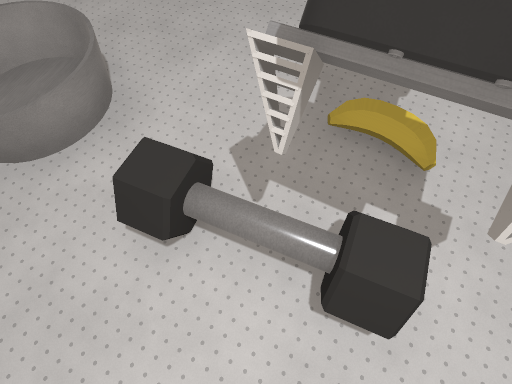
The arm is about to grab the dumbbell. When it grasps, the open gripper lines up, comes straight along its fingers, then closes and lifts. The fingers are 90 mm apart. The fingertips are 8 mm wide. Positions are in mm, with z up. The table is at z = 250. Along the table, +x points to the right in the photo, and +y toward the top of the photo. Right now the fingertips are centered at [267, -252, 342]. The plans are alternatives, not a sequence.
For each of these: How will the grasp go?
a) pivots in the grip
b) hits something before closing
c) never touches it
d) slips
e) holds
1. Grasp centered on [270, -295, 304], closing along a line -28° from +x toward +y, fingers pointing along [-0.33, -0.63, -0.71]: d
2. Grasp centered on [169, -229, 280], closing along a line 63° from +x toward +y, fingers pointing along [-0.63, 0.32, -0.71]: a
